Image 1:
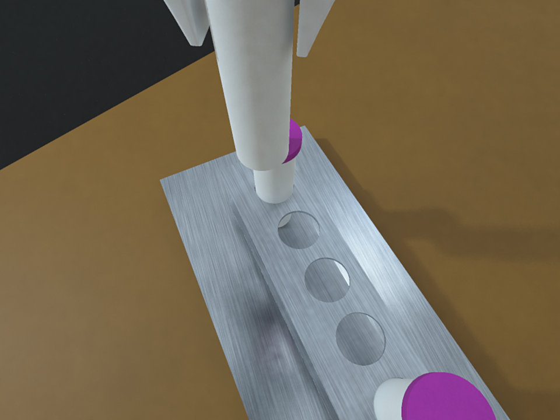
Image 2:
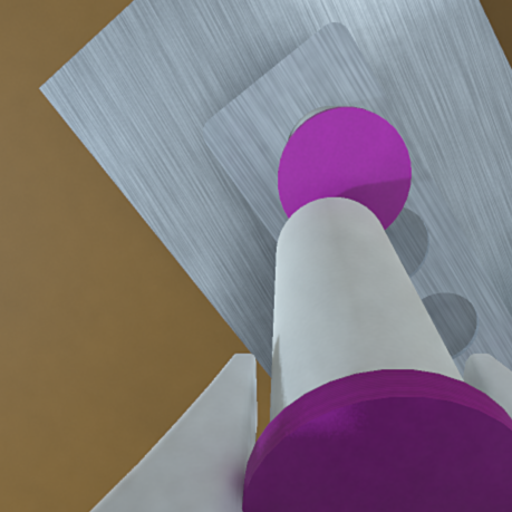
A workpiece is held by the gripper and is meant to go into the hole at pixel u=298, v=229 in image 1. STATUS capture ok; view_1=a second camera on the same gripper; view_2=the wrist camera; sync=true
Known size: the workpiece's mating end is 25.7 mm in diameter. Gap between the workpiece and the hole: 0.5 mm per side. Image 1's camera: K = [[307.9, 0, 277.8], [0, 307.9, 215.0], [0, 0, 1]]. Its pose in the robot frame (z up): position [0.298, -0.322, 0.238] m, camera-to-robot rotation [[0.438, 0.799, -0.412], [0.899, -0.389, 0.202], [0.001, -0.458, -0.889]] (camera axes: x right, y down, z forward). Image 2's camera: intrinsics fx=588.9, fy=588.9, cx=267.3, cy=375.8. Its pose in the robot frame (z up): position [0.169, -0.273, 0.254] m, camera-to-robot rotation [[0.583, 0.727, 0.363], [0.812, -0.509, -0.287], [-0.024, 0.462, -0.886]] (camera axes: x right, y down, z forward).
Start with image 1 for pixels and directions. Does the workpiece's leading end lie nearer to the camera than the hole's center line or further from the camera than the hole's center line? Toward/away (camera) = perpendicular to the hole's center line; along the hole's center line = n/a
further
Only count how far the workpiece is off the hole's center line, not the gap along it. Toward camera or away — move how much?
16.8 mm toward the camera.
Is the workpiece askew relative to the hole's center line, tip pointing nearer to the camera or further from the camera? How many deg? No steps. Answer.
2 deg further
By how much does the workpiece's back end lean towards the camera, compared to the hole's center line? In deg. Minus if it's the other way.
+2
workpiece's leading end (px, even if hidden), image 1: x=262, y=150
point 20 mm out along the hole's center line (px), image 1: x=300, y=214
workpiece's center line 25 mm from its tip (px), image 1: x=259, y=113
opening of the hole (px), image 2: x=388, y=247
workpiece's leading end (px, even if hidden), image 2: x=331, y=252
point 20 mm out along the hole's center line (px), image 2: x=399, y=264
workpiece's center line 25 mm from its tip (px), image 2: x=339, y=291
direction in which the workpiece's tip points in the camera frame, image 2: [0.03, -0.49, 0.87]
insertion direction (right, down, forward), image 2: [0.02, -0.46, 0.89]
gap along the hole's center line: 55.6 mm
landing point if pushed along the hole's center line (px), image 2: x=318, y=203
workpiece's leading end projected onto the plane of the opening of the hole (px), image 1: x=266, y=205
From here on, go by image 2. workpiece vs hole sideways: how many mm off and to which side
23.4 mm, left
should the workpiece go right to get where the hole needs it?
yes
